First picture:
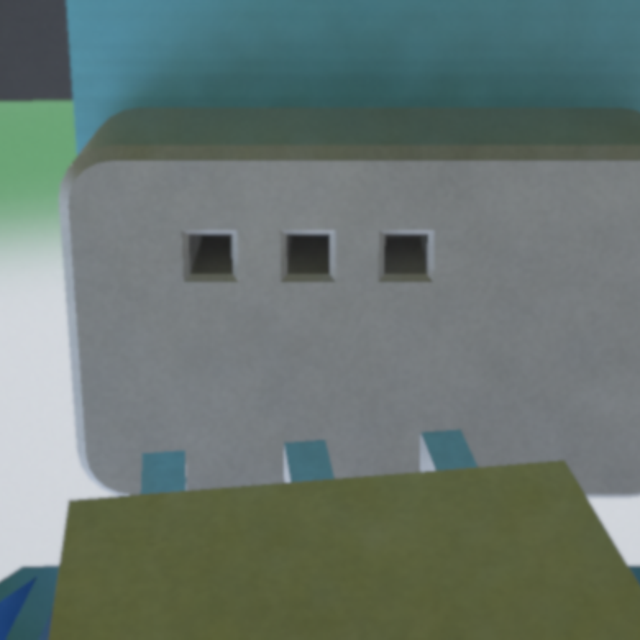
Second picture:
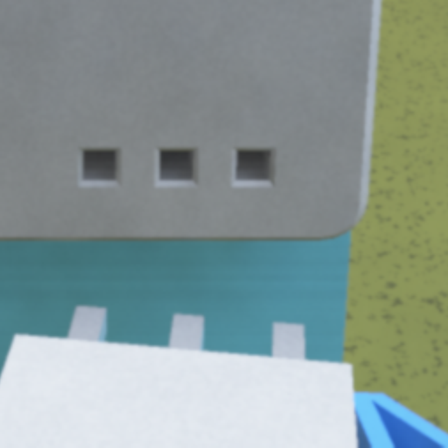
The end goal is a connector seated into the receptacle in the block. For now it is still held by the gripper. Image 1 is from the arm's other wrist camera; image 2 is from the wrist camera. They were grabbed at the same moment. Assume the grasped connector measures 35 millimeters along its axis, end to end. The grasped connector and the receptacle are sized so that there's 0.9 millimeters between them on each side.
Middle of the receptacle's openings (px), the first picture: (308, 256)
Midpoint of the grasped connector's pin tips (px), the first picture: (304, 459)
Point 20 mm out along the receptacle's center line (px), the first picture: (302, 326)
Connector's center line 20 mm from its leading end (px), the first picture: (336, 612)
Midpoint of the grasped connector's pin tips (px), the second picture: (188, 328)
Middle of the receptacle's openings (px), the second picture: (176, 167)
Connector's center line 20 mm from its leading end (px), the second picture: (174, 439)
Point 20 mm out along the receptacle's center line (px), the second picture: (184, 236)
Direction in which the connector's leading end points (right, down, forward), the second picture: [0.14, -0.28, 0.95]
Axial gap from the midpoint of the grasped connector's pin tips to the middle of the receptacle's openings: 43.7 mm
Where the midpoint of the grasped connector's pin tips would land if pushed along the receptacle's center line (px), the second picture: (170, 158)
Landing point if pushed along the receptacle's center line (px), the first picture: (316, 268)

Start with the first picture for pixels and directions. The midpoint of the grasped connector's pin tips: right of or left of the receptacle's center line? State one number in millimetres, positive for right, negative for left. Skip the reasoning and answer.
1.1

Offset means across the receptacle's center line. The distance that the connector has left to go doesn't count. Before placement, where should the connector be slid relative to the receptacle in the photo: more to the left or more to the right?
It should be slid more to the left.

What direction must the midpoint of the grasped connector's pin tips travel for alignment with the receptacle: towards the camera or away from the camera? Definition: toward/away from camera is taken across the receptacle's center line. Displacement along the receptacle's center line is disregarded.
Towards

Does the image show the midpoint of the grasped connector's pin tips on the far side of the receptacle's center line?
Yes

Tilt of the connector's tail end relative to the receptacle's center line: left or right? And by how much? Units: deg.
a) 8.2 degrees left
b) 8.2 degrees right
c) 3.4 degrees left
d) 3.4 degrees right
b

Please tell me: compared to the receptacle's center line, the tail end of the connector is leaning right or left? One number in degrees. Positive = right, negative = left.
8.2
